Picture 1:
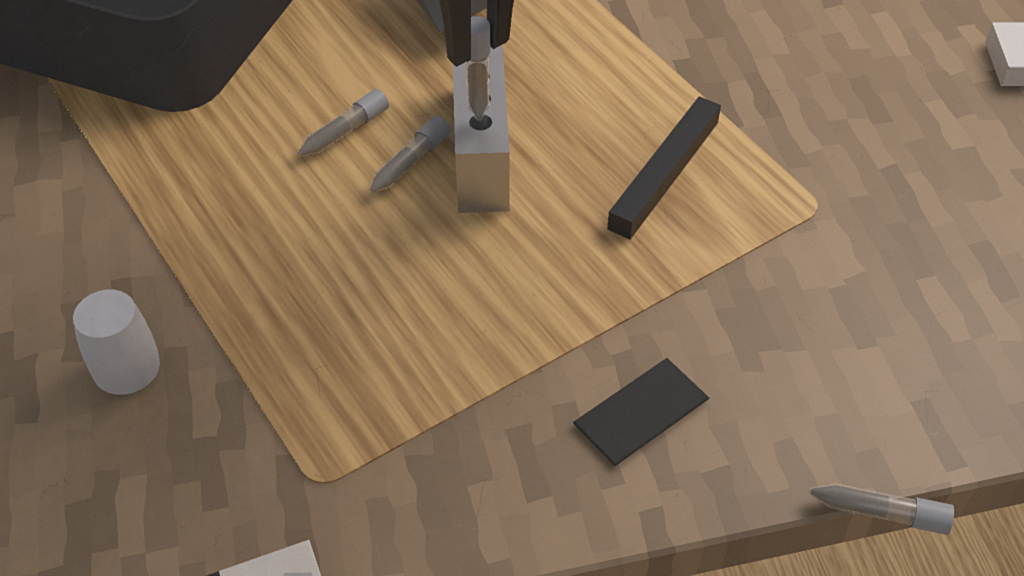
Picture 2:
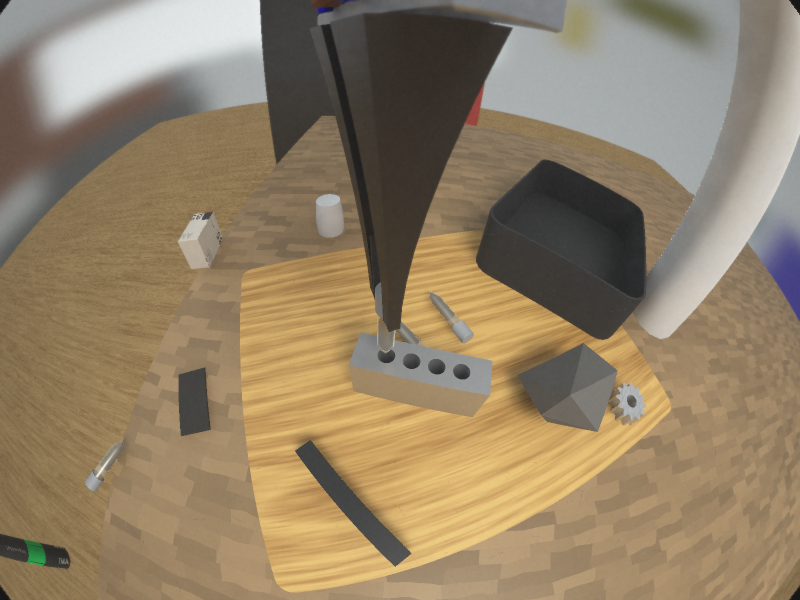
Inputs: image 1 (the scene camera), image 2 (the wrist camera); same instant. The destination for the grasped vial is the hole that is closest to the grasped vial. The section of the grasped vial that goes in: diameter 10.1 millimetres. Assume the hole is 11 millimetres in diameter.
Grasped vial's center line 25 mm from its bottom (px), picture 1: [477, 78]
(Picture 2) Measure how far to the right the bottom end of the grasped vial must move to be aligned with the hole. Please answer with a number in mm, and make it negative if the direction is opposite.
0.7
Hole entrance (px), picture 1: [480, 122]
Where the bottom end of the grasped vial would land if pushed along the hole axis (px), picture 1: [479, 123]
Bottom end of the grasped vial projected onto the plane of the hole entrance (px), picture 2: [385, 354]
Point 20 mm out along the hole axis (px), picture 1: [479, 90]
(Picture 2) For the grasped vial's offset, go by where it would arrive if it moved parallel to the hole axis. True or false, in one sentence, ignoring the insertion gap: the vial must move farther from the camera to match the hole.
False, it must not move farther from the camera.
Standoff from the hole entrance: 3.0 mm
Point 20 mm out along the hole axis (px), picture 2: [387, 337]
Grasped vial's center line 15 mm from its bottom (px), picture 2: [385, 338]
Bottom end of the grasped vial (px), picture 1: [478, 118]
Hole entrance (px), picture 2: [386, 355]
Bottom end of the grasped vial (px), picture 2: [385, 351]
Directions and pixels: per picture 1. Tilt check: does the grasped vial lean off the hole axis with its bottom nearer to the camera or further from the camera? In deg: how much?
0°
